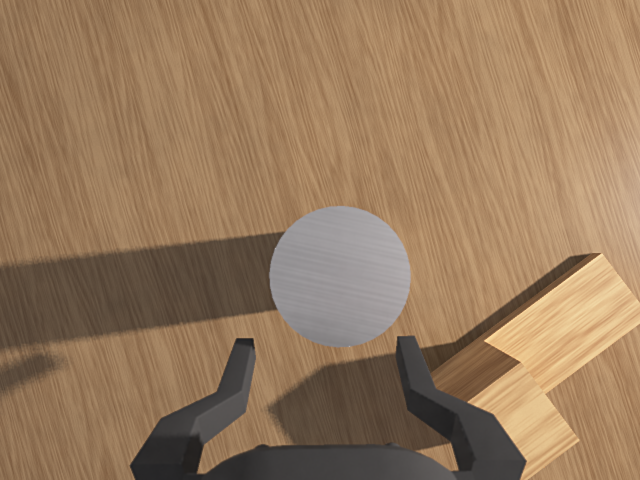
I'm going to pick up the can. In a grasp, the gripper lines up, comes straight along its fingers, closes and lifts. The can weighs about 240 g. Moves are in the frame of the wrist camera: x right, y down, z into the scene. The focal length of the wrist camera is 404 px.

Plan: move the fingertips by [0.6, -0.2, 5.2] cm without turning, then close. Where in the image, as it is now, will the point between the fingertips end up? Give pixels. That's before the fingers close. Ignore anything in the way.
[334, 319]

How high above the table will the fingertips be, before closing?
6.1 cm

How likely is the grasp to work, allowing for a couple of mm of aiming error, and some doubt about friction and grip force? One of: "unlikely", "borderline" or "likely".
unlikely

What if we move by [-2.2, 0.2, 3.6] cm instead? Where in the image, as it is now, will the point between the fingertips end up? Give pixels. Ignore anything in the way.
[281, 333]

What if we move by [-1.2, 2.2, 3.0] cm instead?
[300, 375]

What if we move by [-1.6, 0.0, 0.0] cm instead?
[287, 347]

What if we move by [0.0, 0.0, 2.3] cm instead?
[324, 334]
